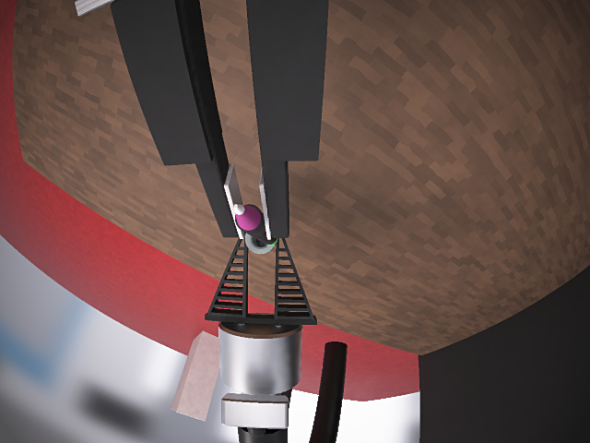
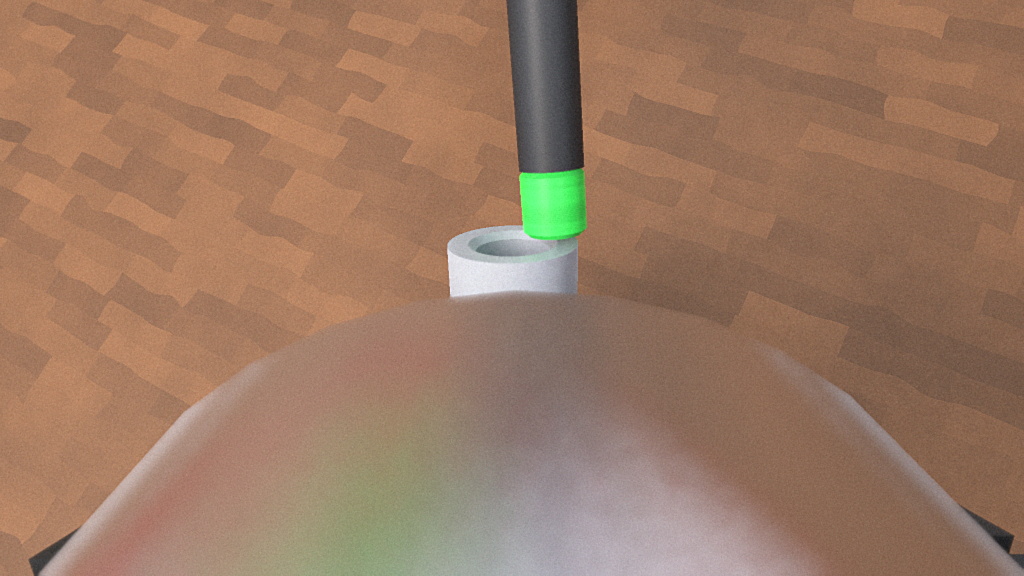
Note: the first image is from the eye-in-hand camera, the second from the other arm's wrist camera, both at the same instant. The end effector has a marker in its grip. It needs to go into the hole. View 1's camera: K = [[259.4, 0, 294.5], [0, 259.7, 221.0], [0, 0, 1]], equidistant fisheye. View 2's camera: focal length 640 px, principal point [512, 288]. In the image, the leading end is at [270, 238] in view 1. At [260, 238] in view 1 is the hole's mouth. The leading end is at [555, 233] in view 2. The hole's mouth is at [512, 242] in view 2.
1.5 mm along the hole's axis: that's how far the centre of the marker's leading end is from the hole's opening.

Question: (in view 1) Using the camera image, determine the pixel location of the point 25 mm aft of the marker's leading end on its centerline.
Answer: [267, 235]
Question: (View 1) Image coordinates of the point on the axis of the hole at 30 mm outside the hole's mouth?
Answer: [257, 237]
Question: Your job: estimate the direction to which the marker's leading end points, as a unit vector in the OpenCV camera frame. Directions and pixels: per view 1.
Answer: [0.00, 0.15, 0.99]
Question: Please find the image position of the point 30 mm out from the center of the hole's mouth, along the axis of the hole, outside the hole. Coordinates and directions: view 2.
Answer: [508, 86]
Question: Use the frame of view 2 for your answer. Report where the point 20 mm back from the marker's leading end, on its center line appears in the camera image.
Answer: [549, 131]
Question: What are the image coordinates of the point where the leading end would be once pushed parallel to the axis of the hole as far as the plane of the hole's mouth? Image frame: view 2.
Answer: [555, 240]
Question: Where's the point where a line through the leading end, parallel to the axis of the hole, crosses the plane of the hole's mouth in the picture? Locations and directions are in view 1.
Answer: [270, 238]
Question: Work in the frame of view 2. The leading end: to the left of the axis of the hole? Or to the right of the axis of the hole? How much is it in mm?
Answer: 9 mm right
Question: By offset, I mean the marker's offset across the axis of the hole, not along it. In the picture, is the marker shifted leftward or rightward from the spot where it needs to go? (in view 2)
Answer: It's shifted rightward.
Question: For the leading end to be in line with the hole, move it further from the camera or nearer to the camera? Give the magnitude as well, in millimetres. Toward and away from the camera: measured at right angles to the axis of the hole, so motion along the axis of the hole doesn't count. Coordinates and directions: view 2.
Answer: 1 mm nearer
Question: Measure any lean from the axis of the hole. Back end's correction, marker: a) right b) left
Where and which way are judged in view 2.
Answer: a
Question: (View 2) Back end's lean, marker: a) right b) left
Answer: b
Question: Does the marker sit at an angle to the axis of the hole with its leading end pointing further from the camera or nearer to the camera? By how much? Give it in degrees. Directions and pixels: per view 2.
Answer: 3° nearer
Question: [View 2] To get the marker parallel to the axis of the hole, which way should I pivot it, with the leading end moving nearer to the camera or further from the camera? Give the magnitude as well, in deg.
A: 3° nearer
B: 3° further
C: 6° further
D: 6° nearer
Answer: B
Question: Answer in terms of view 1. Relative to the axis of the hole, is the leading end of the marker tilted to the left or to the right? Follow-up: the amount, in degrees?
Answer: 3° right
